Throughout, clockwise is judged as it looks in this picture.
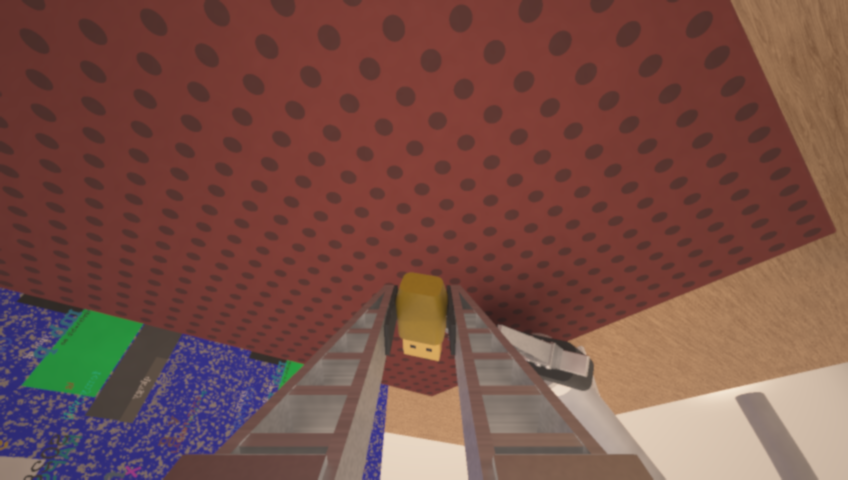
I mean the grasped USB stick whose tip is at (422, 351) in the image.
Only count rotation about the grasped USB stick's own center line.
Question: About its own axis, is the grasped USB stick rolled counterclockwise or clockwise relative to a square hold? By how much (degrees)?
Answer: 13 degrees clockwise
